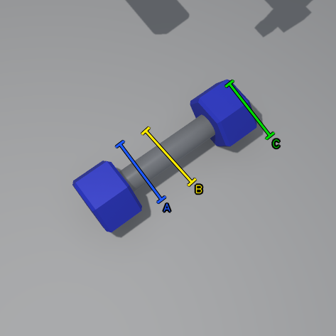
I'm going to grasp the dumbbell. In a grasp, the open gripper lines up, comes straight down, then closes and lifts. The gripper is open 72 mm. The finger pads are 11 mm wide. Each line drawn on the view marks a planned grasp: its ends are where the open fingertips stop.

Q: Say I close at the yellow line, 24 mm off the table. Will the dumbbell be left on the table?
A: No
